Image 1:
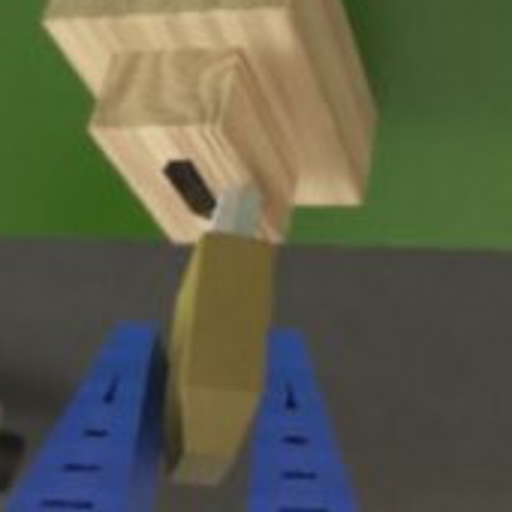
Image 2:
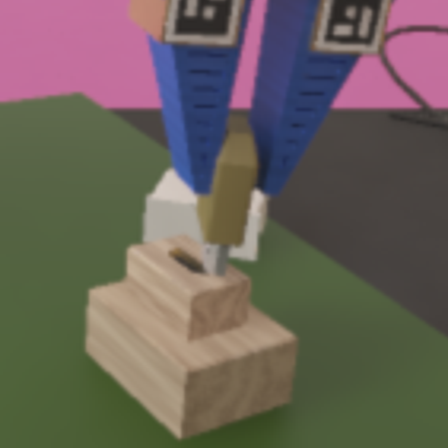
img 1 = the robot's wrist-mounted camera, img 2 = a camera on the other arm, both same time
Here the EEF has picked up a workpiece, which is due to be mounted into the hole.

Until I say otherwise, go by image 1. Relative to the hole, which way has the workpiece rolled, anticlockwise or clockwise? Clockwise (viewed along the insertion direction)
clockwise
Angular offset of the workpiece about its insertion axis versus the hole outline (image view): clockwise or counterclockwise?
clockwise
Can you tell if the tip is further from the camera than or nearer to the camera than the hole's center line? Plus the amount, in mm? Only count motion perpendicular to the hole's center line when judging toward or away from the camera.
further, 1.6 mm
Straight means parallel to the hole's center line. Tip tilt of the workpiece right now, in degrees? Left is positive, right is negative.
+5°
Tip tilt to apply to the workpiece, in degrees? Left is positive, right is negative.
-5°
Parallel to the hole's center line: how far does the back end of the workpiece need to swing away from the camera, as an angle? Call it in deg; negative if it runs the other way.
2
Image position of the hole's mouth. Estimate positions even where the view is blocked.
(194, 192)
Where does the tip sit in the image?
(232, 211)
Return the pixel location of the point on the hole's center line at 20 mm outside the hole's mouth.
(159, 331)
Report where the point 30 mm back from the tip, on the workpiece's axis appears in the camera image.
(206, 429)
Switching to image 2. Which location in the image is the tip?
(212, 263)
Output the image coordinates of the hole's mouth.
(188, 261)
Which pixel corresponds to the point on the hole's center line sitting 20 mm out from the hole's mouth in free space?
(195, 184)
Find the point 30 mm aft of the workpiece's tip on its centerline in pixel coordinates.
(233, 144)
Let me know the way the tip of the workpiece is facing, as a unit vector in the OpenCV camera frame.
[-0.13, 0.93, 0.34]
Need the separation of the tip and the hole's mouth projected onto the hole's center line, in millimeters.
0.6 mm
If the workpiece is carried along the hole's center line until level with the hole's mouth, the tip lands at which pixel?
(211, 265)
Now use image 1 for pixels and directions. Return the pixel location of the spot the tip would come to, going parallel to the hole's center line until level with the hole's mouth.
(232, 208)
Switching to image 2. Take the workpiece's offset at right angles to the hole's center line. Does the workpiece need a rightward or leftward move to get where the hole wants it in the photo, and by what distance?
Leftward, 5.5 mm
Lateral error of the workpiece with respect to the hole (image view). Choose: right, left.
Right
